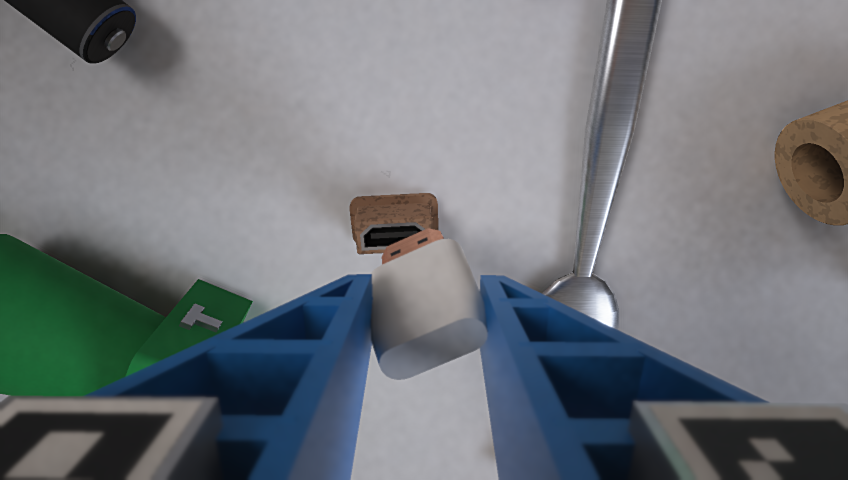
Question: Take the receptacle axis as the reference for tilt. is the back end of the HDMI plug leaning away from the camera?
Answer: yes
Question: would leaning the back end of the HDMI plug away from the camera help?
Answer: no
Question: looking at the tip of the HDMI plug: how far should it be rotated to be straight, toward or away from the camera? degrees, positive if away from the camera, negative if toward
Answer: +5°
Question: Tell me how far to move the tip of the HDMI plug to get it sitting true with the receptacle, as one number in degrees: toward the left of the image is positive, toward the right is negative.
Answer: -5°
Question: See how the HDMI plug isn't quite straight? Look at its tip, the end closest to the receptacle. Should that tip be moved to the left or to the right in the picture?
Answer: Right
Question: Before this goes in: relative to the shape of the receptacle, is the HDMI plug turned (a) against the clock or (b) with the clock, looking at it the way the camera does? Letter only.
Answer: a
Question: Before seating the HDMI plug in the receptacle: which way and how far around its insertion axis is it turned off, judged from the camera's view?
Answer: counterclockwise 22°
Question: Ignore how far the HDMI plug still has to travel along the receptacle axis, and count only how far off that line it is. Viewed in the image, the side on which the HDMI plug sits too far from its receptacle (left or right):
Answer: Right
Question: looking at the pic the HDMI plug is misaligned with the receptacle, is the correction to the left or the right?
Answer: to the left
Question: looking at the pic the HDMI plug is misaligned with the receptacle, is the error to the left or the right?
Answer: to the right
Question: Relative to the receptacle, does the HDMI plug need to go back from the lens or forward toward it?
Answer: Back from the lens, 2.0 mm.
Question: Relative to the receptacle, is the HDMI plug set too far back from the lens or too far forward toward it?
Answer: Too far forward toward the lens, 2.0 mm.
